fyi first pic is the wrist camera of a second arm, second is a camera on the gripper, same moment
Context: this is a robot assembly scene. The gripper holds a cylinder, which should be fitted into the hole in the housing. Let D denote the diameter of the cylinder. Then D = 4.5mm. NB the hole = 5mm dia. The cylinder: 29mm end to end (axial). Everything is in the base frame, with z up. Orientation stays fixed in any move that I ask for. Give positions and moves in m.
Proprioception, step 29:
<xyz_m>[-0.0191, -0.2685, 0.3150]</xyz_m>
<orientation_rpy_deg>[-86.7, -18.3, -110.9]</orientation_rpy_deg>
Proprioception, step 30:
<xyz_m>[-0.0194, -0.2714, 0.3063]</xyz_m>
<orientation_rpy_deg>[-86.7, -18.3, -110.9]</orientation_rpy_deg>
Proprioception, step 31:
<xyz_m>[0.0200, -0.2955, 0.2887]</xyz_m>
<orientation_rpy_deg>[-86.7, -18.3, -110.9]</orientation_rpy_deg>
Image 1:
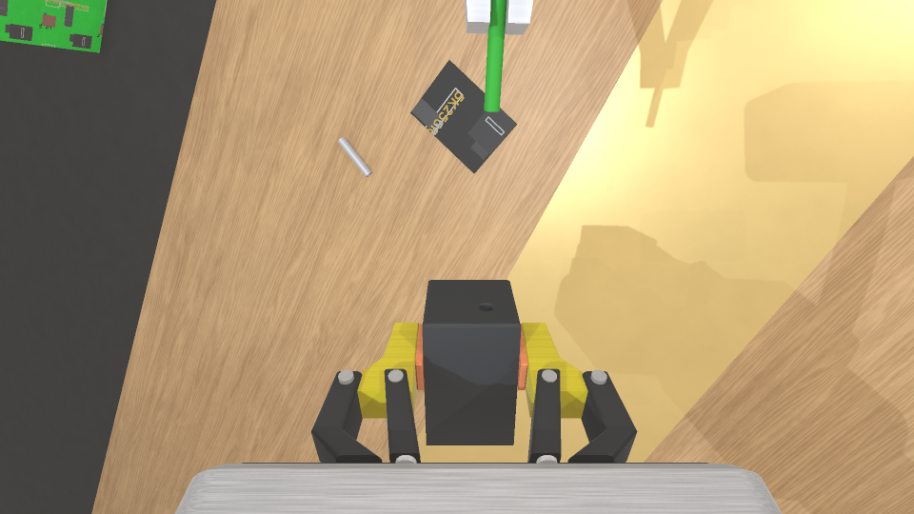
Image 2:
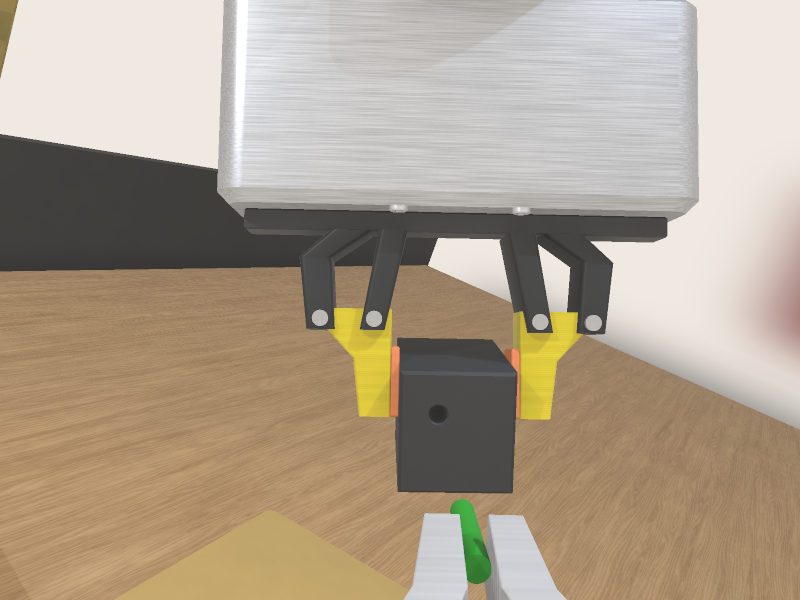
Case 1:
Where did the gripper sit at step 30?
[-0.0194, -0.2714, 0.3063]
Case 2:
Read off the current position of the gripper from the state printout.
[0.0200, -0.2955, 0.2887]
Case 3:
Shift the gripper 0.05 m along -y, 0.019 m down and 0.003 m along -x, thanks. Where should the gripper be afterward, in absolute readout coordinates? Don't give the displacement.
[0.0170, -0.3455, 0.2697]
